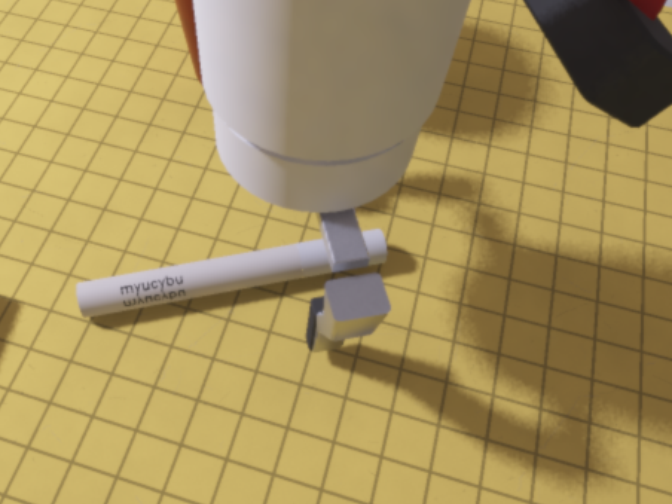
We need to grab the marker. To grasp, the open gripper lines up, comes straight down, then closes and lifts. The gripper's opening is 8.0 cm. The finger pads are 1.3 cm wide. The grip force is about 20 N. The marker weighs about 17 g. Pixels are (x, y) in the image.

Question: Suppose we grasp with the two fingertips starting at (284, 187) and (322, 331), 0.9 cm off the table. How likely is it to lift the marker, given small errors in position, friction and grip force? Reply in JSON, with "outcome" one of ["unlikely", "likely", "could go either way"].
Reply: {"outcome": "could go either way"}
